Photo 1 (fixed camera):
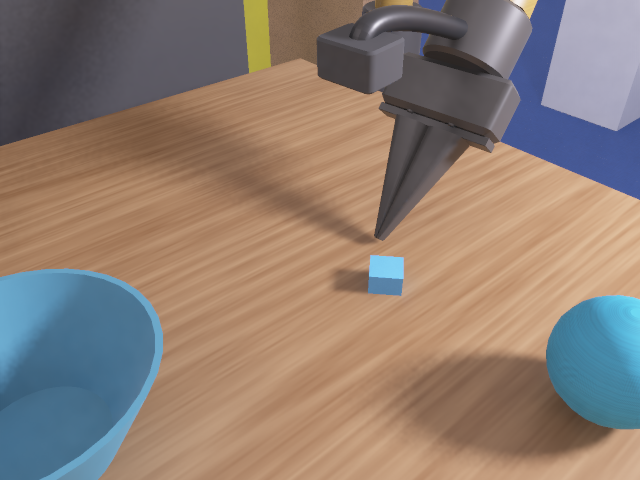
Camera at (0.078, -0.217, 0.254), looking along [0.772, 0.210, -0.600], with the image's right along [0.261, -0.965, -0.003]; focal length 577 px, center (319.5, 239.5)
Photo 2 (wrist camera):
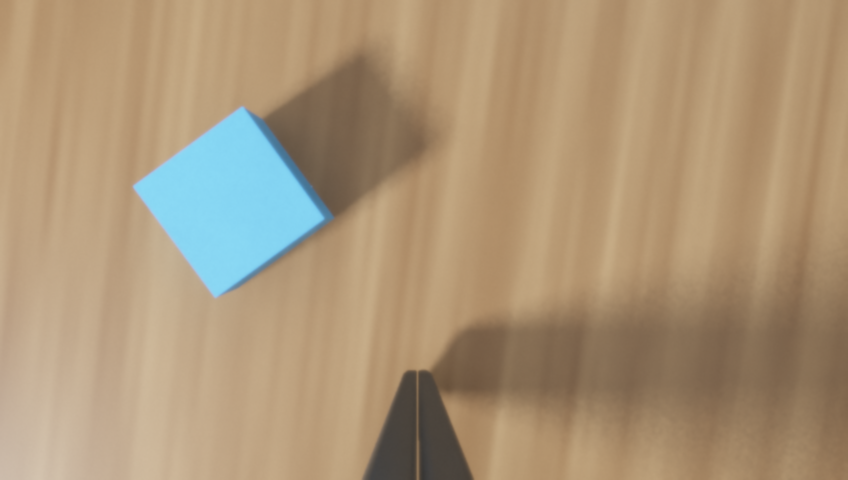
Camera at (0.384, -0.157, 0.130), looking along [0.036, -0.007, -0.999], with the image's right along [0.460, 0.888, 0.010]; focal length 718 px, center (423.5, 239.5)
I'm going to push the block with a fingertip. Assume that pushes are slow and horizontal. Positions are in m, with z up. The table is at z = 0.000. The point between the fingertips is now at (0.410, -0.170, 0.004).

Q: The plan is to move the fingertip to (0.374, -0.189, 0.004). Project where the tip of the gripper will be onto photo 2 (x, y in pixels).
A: (229, 248)

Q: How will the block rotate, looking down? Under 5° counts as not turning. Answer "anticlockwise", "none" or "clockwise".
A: clockwise
